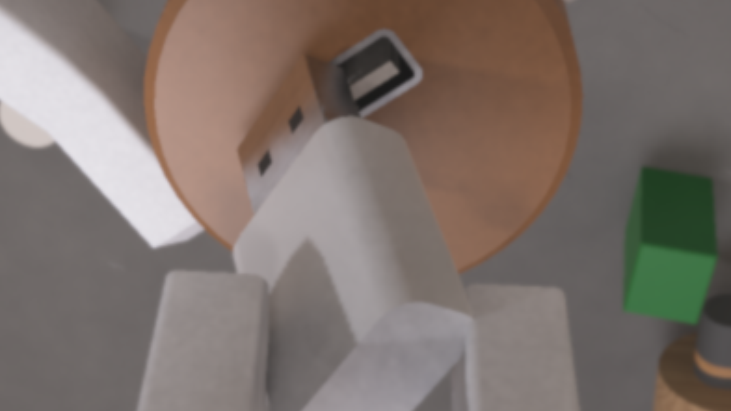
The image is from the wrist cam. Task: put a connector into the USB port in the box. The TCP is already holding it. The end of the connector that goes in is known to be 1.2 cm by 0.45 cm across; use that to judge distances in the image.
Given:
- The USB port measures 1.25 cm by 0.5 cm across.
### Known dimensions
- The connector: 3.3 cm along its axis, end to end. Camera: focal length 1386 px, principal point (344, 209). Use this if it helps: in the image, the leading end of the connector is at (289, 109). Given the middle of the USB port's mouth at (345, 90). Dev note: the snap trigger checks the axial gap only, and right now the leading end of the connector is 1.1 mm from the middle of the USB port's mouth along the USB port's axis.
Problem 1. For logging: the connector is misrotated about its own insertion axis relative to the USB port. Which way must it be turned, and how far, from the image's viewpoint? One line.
clockwise 22 degrees
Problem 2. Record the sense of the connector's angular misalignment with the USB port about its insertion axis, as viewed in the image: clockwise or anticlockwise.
anticlockwise
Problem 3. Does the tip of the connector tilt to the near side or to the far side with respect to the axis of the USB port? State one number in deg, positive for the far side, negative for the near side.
-11
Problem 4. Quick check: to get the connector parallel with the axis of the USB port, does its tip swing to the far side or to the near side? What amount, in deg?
Far side, 11 degrees
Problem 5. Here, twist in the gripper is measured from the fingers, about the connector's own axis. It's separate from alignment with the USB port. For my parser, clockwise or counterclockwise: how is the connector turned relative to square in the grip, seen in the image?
clockwise
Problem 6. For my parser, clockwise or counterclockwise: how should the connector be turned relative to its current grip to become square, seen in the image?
counterclockwise
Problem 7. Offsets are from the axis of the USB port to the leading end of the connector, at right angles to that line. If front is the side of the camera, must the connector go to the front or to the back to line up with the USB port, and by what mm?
To the front, 2.1 mm.
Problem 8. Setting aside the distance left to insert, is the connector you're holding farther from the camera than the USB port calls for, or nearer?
Farther
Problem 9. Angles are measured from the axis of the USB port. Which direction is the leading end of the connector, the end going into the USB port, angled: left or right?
left
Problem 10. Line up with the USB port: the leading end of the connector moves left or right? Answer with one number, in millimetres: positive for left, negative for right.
-4.8
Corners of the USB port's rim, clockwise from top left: (274, 105), (385, 33), (417, 75), (306, 144)
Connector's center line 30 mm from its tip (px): (367, 356)
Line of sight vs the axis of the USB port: 26 degrees
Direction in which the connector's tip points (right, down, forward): [-0.22, -0.67, 0.70]
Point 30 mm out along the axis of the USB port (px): (327, 272)
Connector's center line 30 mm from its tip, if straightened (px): (256, 296)
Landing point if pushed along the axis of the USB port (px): (290, 103)
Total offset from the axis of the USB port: 5.3 mm
